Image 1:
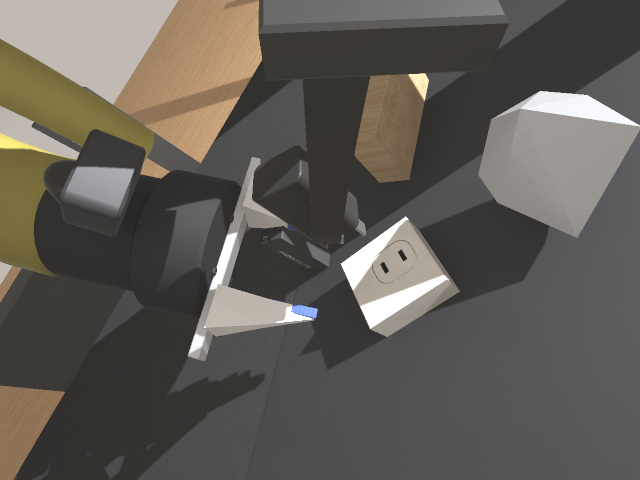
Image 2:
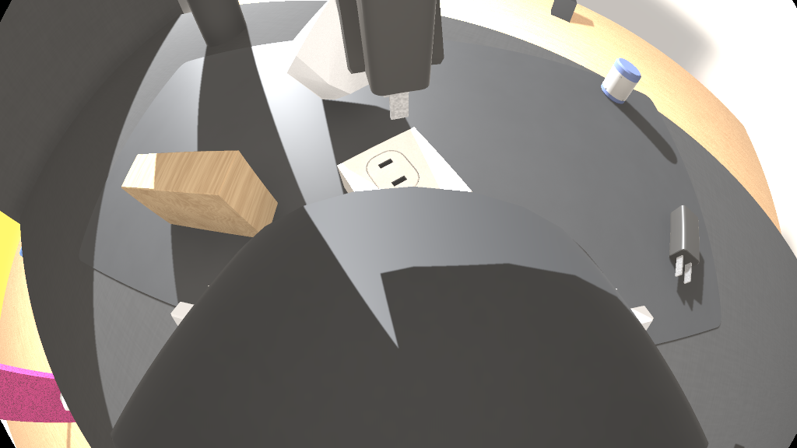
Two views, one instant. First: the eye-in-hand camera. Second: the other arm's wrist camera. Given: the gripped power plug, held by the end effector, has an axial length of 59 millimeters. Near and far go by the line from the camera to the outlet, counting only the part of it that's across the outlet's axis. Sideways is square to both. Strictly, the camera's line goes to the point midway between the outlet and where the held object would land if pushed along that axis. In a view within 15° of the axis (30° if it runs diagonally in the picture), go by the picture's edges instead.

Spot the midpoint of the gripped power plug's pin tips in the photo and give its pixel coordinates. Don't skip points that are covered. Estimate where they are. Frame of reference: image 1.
x=353, y=234
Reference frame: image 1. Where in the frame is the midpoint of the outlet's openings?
x=393, y=261
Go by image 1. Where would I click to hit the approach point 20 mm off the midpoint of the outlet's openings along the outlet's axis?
x=377, y=248
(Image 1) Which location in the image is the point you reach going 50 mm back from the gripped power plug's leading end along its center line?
x=289, y=184
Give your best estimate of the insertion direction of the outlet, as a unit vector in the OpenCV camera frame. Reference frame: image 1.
[0.57, 0.39, 0.72]
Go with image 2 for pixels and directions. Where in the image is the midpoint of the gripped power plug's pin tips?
x=395, y=106
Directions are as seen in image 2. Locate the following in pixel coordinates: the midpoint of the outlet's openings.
x=392, y=171
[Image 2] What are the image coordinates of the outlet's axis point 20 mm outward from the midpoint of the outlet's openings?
x=391, y=146
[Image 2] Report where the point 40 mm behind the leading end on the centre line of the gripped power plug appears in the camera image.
x=391, y=6
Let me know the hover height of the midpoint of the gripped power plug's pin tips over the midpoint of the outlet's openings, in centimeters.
4.4 cm
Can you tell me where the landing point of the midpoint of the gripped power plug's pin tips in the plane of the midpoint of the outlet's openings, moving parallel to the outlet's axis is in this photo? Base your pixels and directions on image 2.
x=396, y=172
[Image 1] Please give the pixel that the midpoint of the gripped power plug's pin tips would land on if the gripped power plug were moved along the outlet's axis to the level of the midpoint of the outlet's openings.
x=392, y=264
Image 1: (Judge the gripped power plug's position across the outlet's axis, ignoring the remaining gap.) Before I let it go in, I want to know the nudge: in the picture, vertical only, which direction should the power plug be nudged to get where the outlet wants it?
Up
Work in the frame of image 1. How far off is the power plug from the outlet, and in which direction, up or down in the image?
2 mm down
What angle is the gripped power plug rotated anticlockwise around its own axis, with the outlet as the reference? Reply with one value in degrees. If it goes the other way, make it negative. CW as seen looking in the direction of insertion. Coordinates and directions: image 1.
-19.1
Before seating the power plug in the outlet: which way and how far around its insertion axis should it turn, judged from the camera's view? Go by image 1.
counterclockwise 19.1°
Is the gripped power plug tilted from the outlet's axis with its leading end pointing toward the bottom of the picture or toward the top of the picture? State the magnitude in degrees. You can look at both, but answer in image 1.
down, 0.2°
